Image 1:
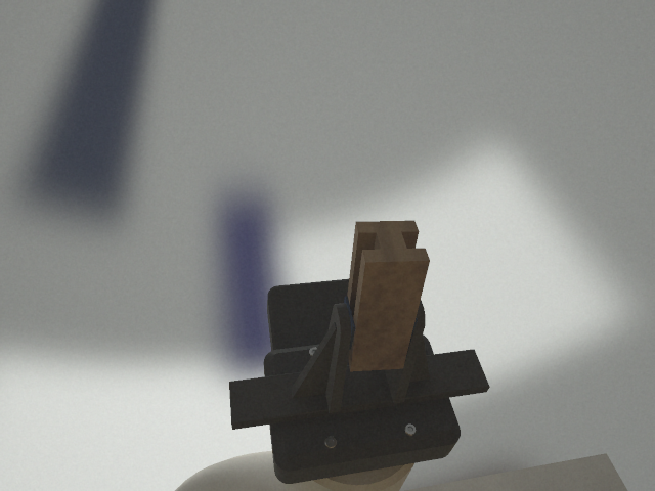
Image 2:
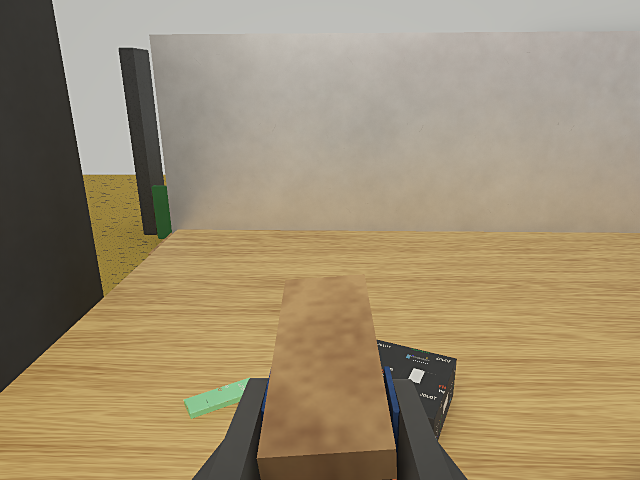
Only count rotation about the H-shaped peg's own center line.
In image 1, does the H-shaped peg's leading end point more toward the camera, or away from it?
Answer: Toward
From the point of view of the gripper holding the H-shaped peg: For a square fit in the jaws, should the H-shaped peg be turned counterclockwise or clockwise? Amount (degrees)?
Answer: 5° clockwise
